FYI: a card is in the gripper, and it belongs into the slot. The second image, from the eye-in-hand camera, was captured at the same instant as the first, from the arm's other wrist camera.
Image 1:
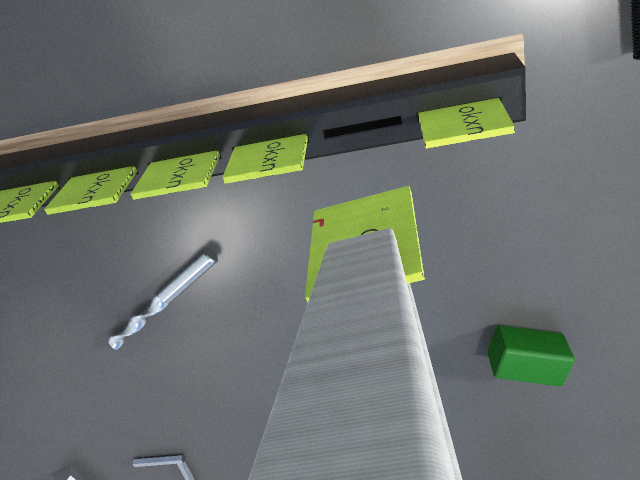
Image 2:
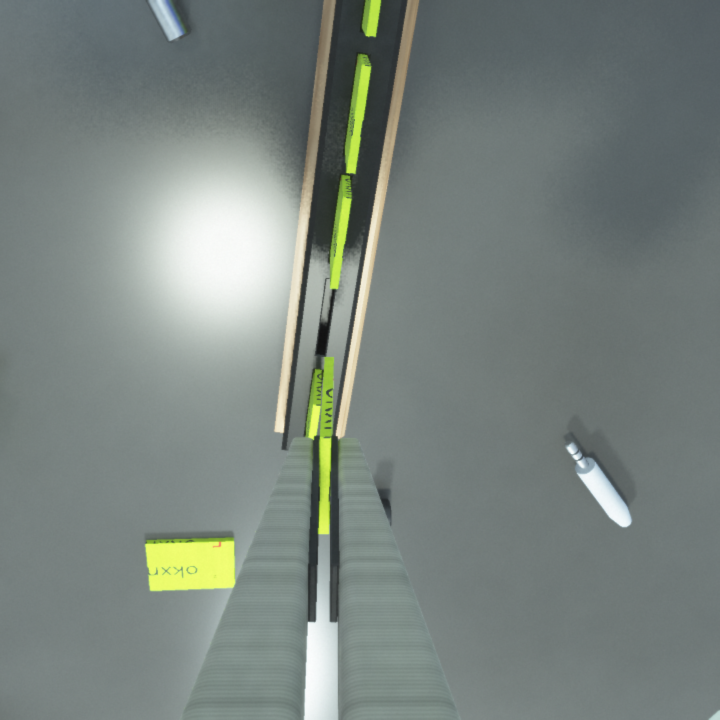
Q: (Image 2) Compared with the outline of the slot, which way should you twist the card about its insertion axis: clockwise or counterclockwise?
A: Twist it clockwise.

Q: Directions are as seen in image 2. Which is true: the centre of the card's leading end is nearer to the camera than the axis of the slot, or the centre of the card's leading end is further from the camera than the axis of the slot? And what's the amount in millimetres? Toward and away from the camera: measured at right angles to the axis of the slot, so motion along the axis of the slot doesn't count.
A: 0.1 mm further

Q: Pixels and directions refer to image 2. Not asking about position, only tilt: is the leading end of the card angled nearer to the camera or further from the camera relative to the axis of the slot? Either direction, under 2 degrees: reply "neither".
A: neither

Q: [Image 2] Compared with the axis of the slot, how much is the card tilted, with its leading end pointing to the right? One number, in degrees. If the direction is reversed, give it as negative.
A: 1

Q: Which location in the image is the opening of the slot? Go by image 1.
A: [361, 128]

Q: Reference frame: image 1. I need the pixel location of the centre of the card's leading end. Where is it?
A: [362, 201]

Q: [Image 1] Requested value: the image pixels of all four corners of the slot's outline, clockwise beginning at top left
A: [322, 131], [400, 116], [401, 124], [324, 138]

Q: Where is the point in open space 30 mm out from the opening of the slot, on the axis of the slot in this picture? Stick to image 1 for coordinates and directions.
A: [362, 175]

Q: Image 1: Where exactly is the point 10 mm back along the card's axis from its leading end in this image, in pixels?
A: [362, 225]

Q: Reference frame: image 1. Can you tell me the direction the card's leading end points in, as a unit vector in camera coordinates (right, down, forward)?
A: [0.05, -0.60, 0.80]

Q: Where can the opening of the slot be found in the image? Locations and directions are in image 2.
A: [325, 318]

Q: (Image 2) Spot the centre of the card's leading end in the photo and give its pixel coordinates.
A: [328, 401]

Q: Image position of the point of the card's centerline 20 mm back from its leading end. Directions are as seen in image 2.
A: [326, 451]

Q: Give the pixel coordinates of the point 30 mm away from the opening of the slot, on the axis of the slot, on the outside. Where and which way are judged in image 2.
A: [324, 369]

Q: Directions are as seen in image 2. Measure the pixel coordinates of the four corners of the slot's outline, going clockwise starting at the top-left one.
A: [326, 279], [336, 280], [324, 356], [316, 354]

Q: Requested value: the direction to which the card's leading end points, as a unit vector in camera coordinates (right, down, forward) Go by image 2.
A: [-0.01, -0.48, 0.88]

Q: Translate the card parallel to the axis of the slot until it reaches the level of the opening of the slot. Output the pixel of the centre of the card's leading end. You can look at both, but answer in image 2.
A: [329, 319]

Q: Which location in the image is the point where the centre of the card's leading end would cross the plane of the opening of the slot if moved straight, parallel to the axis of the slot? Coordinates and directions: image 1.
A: [360, 124]
